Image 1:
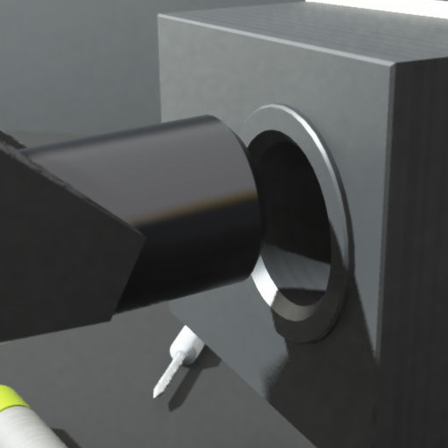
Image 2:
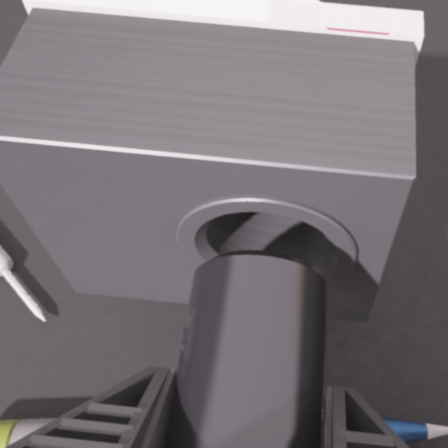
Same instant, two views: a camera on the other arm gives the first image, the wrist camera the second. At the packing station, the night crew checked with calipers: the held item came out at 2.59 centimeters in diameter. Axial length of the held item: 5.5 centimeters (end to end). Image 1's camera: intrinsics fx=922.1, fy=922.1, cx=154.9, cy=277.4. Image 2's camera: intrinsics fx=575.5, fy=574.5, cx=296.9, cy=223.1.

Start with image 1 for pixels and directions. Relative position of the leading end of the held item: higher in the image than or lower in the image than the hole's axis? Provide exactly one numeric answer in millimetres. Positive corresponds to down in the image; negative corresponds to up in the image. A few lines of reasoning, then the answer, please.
Leading end at (230,197), hole at (279,226)
Gap along the axis ≈ 8.8 mm
Pushed straight in, it lands at (280,189)
Its miss has a component of 36.4 px up in the image
Scale that way ≈ 6.39 px/mm
Offset = 36.4 / 6.39 = 5.7 mm
Answer: -5.7
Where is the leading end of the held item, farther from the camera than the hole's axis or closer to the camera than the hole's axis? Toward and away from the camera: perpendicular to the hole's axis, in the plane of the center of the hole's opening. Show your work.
Image 1: leading end at (230,197), hole at (279,226)
Image 2: leading end at (261,275), hole at (266,251)
Let g be the gap along the axis, d the offset away from image 1's camera, and s the offset downward in image 1
s ≈ -5.7 mm
In image 1 it looks 6.6 mm out along the axis: 0.89 g + 0.46 d + 0.01 s = 6.6
In image 2 it looks -0.2 mm across the axis (right is positive): -0.91 d + 0.42 s = -0.2
Solving: g = 8.7 mm, d = -2.4 mm
Answer: Closer
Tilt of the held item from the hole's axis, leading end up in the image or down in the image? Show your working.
Leading end at (230,197)
10 mm back along its center line: (170,210)
If it were straight, that would be at (169,207)
The difference has a component of 3.8 px down in the image
At about 6.74 px/mm, that's 3.8 / 6.74 = 0.6 mm
Its rear end leans asin(0.6 / 10) = 3° that way, so its leading end points up in the image
Answer: Up
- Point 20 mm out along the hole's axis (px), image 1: (162,246)
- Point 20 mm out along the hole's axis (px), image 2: (253,341)
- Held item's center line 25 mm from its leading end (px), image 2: (247,407)
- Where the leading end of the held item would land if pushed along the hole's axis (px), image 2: (267,237)
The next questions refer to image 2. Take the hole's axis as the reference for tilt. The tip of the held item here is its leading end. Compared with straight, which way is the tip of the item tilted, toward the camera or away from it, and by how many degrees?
Toward the camera, 3°
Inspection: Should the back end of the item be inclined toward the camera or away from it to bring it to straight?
The back end should be inclined 3° toward the camera.
